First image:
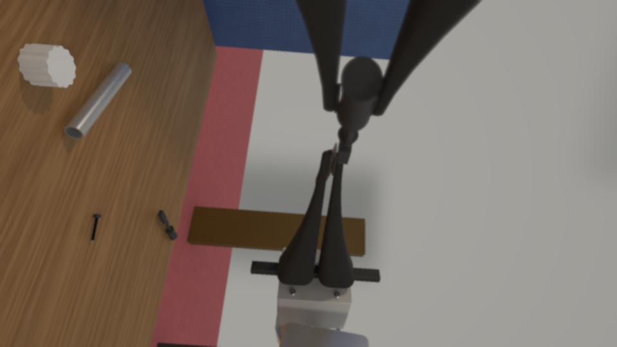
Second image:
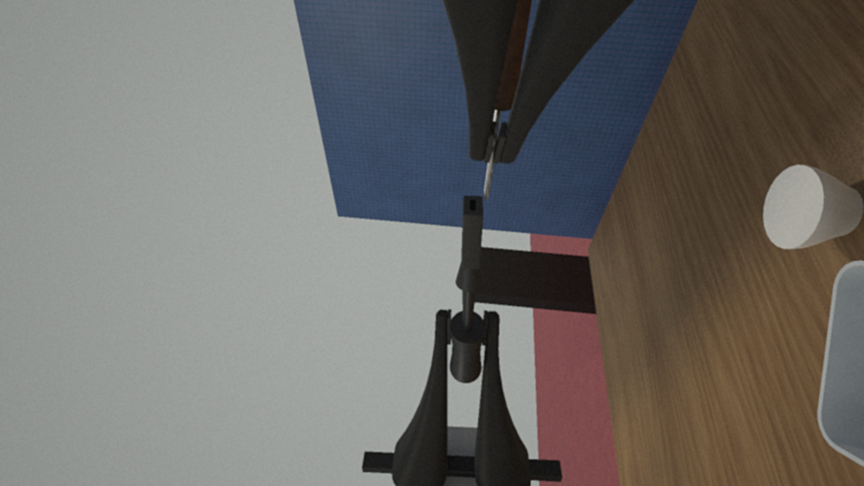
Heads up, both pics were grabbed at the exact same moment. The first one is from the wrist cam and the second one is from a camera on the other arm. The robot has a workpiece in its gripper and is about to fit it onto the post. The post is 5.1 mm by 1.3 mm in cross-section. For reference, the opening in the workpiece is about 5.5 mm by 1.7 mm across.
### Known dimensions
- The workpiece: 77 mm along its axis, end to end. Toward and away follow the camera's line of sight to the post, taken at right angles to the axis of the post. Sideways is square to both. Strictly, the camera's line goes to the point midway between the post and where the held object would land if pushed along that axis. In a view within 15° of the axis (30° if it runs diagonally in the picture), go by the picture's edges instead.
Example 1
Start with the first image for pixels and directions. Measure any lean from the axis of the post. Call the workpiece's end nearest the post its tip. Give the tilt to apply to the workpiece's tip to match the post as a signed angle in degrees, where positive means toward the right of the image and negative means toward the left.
-5°

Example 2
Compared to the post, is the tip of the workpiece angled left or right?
Right.

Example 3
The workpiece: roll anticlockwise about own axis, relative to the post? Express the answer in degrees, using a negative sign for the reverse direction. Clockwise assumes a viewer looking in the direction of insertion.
-2

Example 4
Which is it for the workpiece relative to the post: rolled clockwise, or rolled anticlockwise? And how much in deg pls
2° clockwise

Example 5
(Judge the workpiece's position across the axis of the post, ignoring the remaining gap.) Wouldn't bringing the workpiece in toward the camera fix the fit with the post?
No

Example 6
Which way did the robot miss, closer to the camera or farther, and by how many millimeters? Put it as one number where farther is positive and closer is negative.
-3 mm

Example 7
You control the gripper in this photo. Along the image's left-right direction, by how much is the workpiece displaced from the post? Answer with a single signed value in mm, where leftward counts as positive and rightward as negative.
-5 mm

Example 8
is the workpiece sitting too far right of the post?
yes

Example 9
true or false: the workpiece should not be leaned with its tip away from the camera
false

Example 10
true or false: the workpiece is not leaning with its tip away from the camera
true

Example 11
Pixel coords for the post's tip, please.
(336, 147)

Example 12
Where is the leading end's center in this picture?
(342, 155)

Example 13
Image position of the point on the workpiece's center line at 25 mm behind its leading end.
(346, 138)

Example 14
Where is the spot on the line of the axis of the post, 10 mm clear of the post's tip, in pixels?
(338, 142)

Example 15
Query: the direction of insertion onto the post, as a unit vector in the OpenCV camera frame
[-0.04, 0.17, 0.98]

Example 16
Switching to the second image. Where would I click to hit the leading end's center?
(472, 204)

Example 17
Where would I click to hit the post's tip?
(486, 195)

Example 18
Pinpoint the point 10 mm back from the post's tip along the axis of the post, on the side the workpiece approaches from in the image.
(482, 223)

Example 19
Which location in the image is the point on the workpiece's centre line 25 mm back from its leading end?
(470, 268)

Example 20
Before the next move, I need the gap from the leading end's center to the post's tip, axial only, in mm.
1

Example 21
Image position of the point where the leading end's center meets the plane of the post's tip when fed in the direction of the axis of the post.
(473, 202)

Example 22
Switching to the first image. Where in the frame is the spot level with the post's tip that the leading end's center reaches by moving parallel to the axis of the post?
(342, 155)
